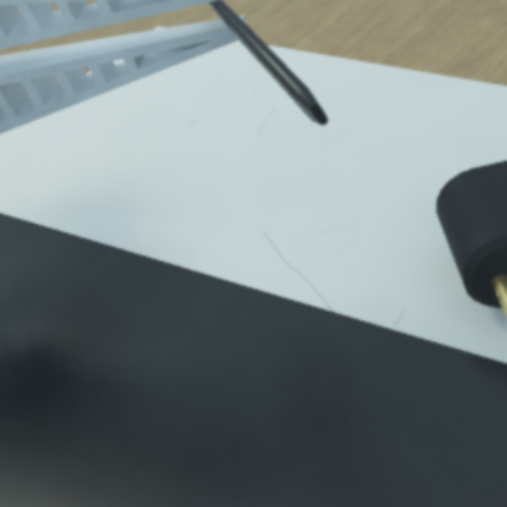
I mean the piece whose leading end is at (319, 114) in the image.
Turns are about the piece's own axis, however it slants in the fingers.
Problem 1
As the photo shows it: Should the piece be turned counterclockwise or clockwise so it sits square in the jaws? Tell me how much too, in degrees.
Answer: 14° clockwise

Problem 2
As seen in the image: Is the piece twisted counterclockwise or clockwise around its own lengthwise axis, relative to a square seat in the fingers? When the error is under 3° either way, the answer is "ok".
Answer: counterclockwise

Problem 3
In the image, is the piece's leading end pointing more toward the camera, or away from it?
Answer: toward
